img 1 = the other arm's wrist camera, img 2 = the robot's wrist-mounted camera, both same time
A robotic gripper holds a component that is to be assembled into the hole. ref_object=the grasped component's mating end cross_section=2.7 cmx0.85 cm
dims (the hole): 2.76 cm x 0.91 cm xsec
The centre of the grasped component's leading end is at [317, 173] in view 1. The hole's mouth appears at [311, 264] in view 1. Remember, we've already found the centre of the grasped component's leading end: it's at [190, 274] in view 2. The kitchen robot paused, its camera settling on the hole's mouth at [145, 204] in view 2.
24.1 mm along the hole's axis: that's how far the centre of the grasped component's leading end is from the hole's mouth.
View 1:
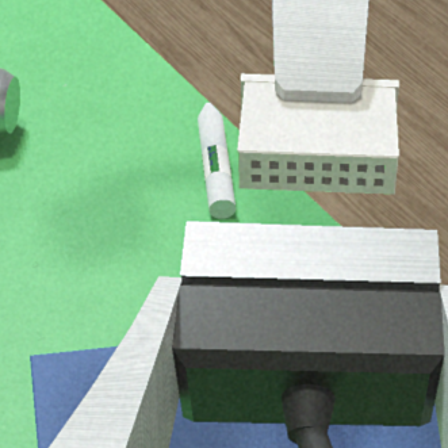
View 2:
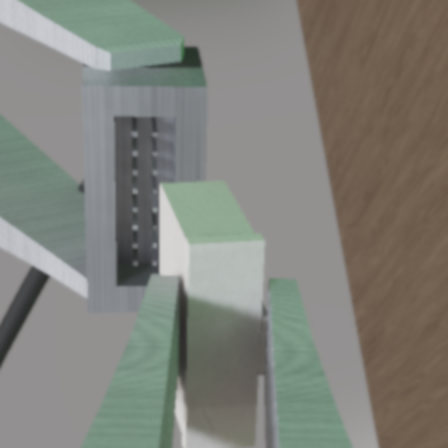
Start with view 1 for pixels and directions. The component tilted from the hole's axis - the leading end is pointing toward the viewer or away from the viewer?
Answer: toward
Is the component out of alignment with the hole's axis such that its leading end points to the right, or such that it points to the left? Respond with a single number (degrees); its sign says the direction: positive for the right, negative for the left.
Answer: 0
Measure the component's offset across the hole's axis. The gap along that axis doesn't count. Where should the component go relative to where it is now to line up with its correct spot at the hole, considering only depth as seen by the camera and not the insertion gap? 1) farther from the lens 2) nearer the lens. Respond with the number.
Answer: 2
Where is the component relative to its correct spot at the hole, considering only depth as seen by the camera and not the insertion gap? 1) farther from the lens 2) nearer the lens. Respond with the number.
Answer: 1
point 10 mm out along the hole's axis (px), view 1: [313, 215]
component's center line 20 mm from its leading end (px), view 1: [319, 103]
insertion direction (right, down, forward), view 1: [0.02, 0.81, -0.59]
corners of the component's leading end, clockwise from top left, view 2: [159, 182], [223, 179], [218, 359], [159, 364]
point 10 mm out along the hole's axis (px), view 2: [147, 230]
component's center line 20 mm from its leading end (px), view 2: [220, 343]
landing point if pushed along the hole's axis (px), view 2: [181, 207]
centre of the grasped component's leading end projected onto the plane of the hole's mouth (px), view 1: [315, 286]
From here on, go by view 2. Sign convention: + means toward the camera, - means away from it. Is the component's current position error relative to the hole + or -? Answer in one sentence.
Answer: The error is -.
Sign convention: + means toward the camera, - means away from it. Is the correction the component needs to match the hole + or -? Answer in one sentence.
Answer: The correction is +.
